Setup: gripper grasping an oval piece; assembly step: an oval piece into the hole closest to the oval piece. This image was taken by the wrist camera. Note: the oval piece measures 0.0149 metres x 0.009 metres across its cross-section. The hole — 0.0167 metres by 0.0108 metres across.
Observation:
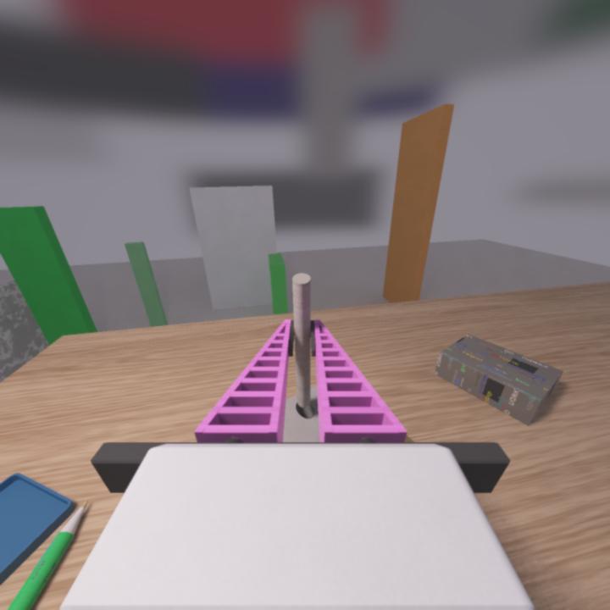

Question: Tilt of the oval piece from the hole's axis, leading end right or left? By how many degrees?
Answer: 1° left

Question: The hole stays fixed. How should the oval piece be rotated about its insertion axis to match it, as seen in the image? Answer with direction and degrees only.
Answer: counterclockwise 32 degrees

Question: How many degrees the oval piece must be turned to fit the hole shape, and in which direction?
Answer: 32° counterclockwise

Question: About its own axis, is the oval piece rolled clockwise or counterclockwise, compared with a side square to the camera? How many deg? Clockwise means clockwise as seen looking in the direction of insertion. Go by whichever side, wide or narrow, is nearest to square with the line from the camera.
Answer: 1° clockwise

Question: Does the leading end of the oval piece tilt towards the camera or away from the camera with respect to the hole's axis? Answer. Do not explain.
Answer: away

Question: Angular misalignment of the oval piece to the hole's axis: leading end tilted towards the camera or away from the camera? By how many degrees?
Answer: 2° away
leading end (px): x=303, y=398
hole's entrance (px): x=305, y=409
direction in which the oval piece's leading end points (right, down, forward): [0.01, 0.89, 0.45]

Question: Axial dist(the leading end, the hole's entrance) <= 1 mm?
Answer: no
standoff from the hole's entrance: 10.7 mm
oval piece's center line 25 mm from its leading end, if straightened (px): x=302, y=366
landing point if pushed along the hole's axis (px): x=304, y=410
